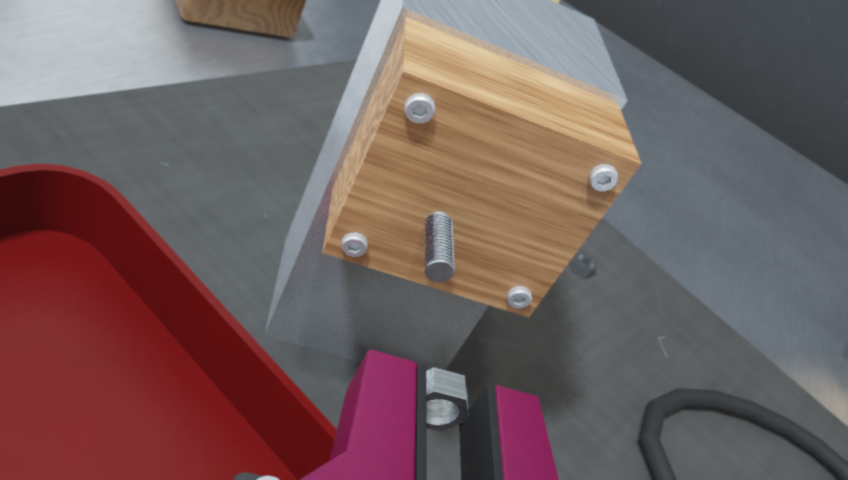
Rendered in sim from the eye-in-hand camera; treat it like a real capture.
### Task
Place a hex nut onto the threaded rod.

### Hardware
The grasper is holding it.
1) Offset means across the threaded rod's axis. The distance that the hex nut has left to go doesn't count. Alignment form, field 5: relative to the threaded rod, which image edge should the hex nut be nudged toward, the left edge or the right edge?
Right edge

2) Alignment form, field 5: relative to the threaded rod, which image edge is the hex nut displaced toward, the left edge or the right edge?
Left edge

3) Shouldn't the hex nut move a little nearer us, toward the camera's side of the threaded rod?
Yes

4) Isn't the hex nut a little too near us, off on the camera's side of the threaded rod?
No

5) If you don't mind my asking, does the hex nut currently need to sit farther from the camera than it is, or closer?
closer
